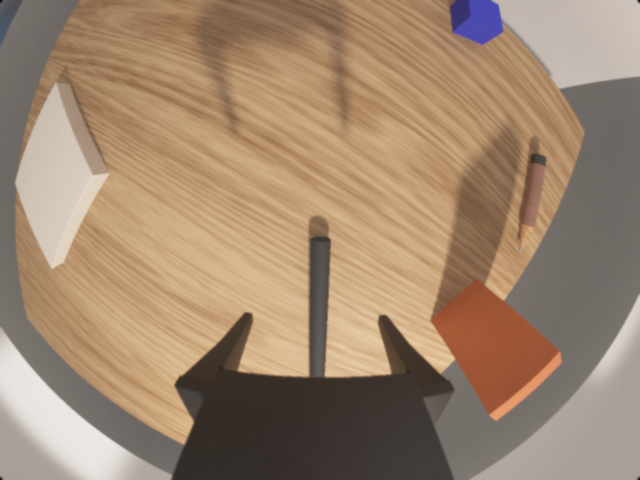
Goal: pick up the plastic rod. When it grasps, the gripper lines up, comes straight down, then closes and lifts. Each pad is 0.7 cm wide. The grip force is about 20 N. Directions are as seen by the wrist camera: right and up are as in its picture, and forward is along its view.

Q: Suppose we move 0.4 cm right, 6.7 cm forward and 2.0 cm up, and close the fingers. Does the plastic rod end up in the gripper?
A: No.
